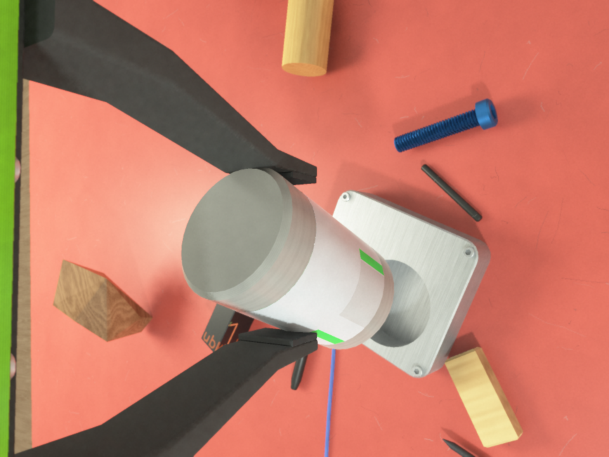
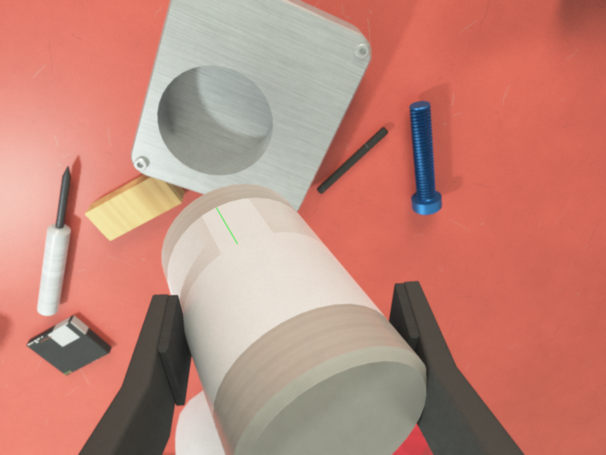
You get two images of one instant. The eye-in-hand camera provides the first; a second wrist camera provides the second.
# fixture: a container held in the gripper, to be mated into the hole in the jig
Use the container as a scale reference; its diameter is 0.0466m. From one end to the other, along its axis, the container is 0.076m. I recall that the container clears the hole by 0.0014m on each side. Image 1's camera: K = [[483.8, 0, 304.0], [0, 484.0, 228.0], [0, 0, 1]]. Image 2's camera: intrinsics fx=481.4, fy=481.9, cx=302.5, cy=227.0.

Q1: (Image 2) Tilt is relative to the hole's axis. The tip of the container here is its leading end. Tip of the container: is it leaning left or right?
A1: Left.
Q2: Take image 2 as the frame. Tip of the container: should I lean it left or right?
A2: Right.
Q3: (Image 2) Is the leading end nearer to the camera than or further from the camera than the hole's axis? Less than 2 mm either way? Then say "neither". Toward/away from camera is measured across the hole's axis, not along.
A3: Further
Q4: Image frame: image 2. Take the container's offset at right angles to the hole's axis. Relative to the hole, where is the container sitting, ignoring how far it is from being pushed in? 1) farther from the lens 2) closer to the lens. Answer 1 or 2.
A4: 1
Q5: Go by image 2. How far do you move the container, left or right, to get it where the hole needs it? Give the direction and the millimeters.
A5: 14 mm left
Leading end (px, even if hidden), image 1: (346, 296)
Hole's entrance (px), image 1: (389, 303)
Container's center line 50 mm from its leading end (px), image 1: (277, 256)
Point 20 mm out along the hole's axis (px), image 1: (371, 306)
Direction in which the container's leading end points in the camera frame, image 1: [0.56, 0.39, 0.73]
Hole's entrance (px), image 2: (215, 123)
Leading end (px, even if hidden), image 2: (232, 245)
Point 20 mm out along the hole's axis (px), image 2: (210, 141)
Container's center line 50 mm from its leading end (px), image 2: (292, 351)
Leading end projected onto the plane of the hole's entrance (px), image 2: (242, 158)
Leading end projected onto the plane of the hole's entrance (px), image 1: (416, 286)
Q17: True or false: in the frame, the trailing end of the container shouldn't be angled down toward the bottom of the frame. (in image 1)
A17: False
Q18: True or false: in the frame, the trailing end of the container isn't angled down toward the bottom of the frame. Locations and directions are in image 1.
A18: True
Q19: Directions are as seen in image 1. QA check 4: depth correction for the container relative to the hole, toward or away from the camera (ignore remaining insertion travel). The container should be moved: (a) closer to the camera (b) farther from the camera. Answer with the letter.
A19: b
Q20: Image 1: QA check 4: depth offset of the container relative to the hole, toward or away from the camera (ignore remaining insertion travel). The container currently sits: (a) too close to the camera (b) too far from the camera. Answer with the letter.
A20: a
